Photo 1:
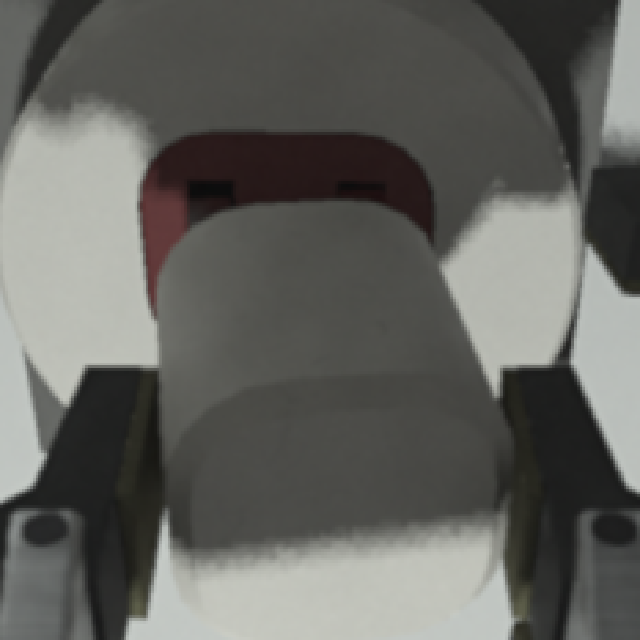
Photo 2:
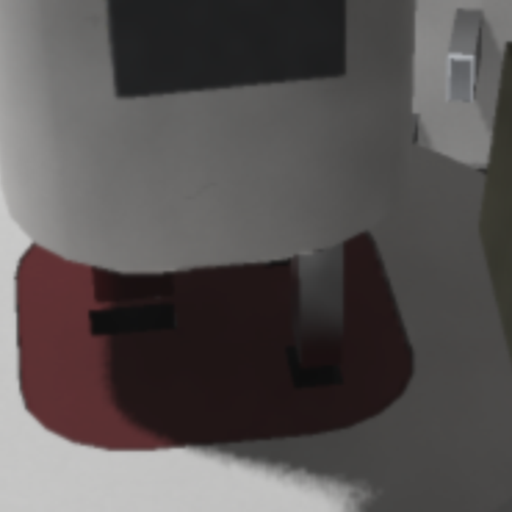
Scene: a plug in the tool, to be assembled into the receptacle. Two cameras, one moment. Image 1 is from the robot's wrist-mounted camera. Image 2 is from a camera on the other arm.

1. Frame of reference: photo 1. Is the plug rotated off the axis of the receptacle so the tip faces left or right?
Left

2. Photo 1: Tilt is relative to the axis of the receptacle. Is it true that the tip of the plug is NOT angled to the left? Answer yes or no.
no
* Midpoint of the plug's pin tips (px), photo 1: [285, 264]
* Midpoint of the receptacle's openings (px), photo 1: [287, 255]
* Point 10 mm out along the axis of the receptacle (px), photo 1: [283, 286]
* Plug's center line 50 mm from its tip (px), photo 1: [329, 465]
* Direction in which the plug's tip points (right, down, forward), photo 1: [-0.13, -0.60, 0.79]
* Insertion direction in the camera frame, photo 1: [0.03, -0.60, 0.80]
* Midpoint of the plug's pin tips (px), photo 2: [206, 281]
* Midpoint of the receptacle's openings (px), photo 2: [205, 312]
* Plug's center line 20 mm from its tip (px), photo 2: [198, 126]
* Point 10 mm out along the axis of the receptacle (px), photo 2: [200, 229]
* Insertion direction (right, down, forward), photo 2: [0.08, 0.85, 0.51]
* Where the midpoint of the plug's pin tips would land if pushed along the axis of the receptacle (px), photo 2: [208, 312]
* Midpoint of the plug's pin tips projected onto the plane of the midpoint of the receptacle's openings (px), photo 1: [287, 252]
